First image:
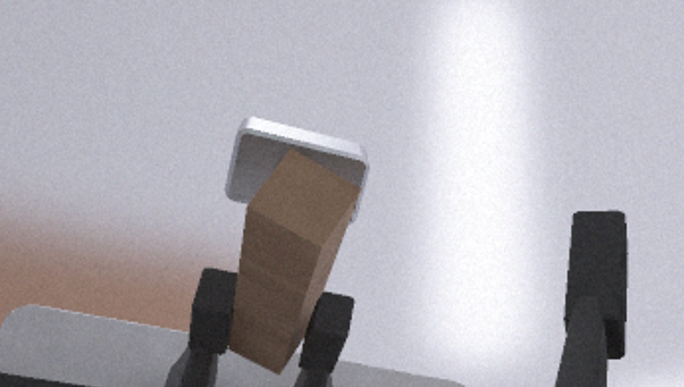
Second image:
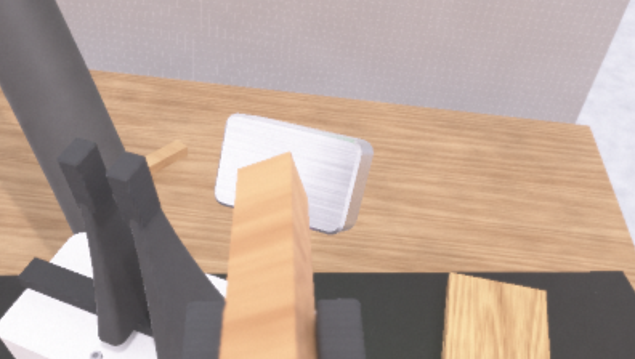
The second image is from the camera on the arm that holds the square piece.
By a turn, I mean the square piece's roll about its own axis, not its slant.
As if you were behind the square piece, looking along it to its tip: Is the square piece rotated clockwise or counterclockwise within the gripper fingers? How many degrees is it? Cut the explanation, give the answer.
Counterclockwise, 19°
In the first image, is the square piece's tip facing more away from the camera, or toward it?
Toward
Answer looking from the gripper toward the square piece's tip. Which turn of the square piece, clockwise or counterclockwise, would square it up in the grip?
Clockwise
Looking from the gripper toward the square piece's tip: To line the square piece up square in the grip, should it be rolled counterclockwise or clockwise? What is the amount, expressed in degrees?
Clockwise, 19°
